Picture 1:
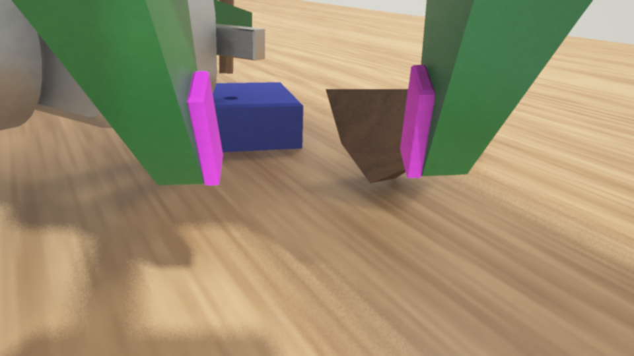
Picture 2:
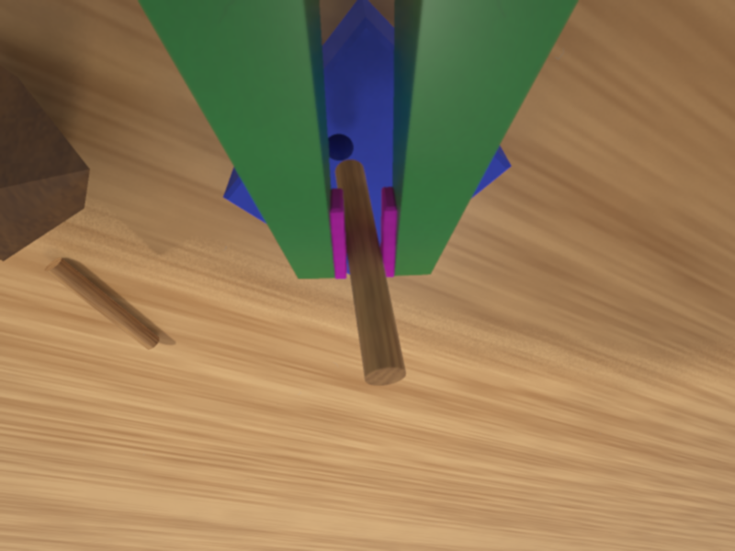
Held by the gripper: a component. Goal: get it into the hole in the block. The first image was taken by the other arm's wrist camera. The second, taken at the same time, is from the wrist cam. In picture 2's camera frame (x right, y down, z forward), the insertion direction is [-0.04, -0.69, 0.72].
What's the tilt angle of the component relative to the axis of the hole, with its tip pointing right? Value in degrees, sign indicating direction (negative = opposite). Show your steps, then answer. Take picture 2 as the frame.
Tip at [349, 171]
50 mm back along its center line: [384, 371]
If it were straight, that would be at [354, 347]
The difference has a component of 32.3 px right
At about 6.49 px/mm, that's 32.3 / 6.49 = 5.0 mm
Its rear end leans asin(5.0 / 50) = 6° that way, so its tip points left
Final answer: -6
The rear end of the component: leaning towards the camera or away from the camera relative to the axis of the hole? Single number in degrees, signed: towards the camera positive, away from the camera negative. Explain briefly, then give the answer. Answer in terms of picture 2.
Tip at [349, 171]
50 mm back along its center line: [384, 371]
If it were straight, that would be at [354, 347]
The difference has a component of 29.4 px away from the camera
At about 3.81 px/mm, that's 29.4 / 3.81 = 7.7 mm
Its rear end leans asin(7.7 / 50) = 9° that way, so its tip points towards the camera
Final answer: -9
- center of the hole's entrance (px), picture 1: [230, 98]
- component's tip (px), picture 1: [226, 73]
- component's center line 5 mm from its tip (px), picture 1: [226, 62]
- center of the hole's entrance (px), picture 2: [339, 147]
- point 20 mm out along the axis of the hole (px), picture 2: [338, 191]
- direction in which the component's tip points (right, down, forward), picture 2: [-0.14, -0.79, 0.60]
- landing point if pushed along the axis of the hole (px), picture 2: [348, 147]
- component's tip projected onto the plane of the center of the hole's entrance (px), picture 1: [226, 97]
